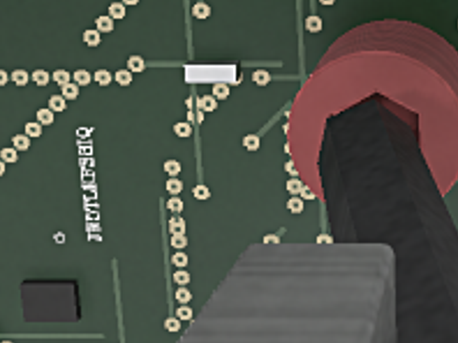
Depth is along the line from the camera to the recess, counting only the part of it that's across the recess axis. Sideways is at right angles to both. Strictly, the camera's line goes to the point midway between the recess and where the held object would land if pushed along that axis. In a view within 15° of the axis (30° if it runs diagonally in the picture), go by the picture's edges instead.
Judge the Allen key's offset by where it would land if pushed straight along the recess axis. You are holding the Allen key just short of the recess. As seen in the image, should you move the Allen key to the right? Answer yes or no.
Yes

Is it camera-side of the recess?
Yes.

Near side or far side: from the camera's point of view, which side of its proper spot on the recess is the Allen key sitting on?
Near side

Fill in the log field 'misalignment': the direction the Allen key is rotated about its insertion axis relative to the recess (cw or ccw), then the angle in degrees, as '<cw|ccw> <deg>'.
cw 14

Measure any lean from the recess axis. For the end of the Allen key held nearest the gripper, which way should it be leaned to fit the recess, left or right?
left
